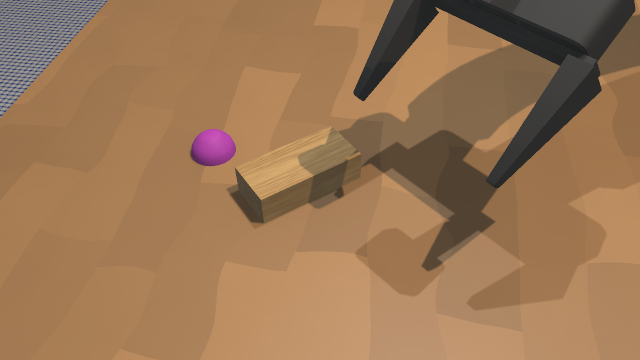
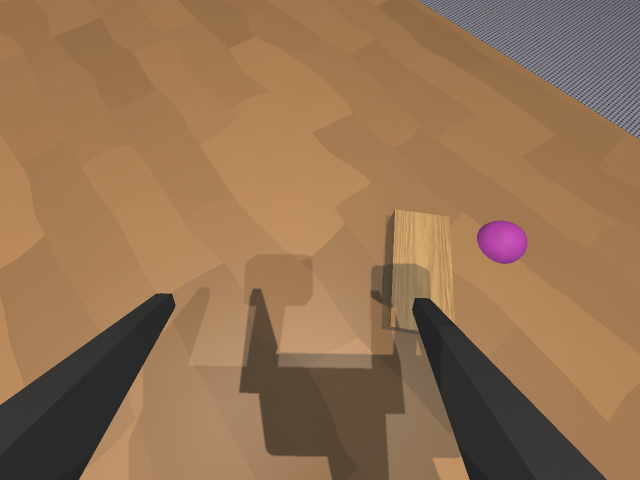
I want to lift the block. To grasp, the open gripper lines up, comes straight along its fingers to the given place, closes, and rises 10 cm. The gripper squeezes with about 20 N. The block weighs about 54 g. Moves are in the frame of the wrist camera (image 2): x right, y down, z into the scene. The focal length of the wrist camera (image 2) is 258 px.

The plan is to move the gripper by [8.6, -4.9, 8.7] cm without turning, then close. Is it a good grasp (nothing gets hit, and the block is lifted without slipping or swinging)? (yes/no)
yes

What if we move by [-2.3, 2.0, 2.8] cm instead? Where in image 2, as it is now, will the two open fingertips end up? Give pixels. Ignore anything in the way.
[160, 323] and [354, 327]

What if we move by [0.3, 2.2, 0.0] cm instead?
[179, 347] and [419, 351]

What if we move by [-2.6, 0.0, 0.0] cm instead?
[115, 299] and [355, 303]

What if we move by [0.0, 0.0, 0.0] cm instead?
[173, 298] and [413, 303]
